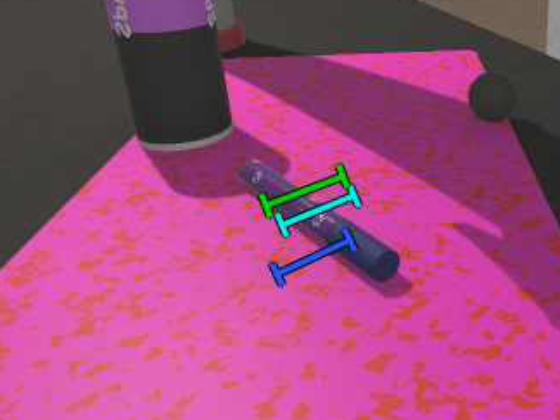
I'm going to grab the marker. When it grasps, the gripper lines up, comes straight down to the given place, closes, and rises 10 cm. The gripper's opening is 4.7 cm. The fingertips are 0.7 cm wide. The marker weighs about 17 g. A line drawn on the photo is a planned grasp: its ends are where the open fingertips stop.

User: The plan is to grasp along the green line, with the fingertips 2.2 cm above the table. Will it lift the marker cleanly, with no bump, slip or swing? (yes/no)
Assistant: no
